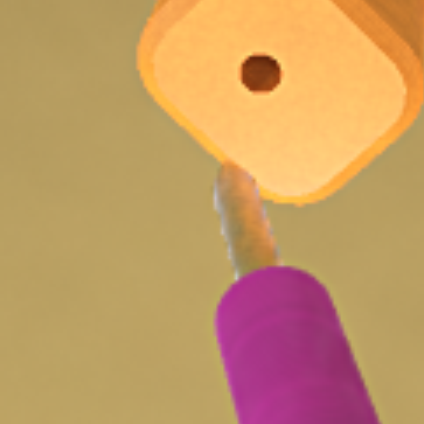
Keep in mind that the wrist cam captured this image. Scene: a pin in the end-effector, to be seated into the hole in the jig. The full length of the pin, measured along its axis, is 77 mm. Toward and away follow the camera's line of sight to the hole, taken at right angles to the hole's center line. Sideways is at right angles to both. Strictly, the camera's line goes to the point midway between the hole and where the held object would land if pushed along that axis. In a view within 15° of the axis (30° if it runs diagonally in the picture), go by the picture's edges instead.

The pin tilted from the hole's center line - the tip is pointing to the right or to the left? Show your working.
Tip at (226, 161)
30 mm back along its center line: (278, 332)
If it were straight, that would be at (179, 344)
The difference has a component of 93.6 px to the right
At about 13.91 px/mm, that's 93.6 / 13.91 = 6.7 mm
Its back end leans asin(6.7 / 30) = 13° that way, so its tip points to the left
So: left
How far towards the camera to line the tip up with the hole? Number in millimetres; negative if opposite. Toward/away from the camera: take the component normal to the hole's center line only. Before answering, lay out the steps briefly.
Tip at (226, 161), hole at (260, 73)
Gap along the axis ≈ 19.2 mm
Pushed straight in, it lands at (249, 76)
Its miss has a component of 5.1 px further from the camera
Scale that way ≈ 9.46 px/mm
Offset = 5.1 / 9.46 = 0.5 mm
So: 0.5
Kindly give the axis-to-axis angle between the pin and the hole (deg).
14 degrees
